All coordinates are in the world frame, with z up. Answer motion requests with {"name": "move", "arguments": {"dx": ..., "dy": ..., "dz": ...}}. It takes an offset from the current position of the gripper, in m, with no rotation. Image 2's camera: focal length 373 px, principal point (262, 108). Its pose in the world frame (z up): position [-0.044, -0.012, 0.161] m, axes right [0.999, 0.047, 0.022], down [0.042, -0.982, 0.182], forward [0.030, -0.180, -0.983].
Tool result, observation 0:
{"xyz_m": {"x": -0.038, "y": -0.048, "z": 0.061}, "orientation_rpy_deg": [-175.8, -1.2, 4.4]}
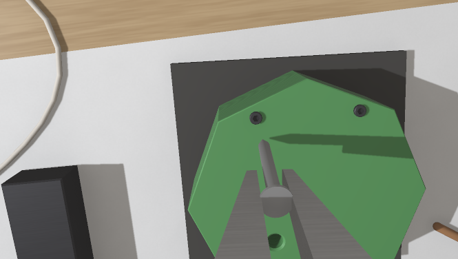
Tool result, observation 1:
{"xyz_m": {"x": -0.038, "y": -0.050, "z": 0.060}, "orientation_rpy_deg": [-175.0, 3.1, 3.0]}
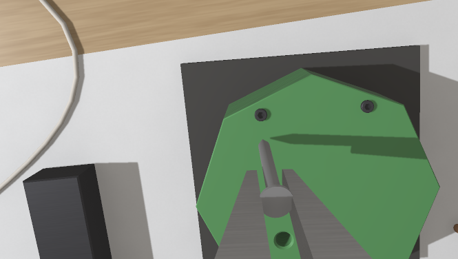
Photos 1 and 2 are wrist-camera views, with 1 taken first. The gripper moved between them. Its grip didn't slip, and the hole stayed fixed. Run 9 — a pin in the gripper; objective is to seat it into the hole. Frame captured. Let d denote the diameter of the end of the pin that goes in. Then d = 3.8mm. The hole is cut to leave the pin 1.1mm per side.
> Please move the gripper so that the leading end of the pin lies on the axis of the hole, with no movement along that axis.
{"name": "move", "arguments": {"dx": 0.010, "dy": -0.038, "dz": 0.000}}
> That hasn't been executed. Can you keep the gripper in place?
{"name": "move", "arguments": {"dx": 0.000, "dy": 0.000, "dz": 0.000}}
